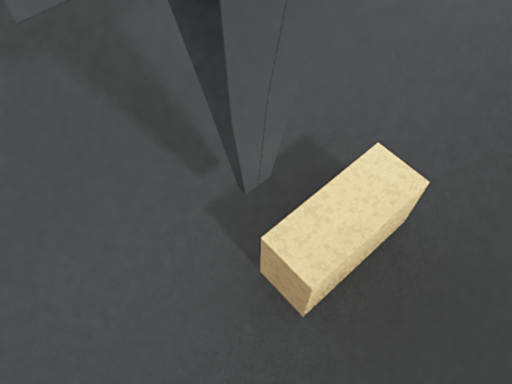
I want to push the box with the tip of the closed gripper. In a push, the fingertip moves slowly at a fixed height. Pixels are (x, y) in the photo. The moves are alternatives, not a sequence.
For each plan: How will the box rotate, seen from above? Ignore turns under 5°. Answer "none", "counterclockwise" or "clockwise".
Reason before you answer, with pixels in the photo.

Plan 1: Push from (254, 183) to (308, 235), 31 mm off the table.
Center of mass: (341, 228)
Looking along the push, its line passes 18 mm right of the center of mass.
Pushing on the right turns it counterclockwise.
Answer: counterclockwise

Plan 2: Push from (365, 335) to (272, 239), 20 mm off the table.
Center of mass: (341, 228)
Looking along the push, its line passes 27 mm left of the center of mass.
Pushing on the left turns it clockwise.
Answer: clockwise
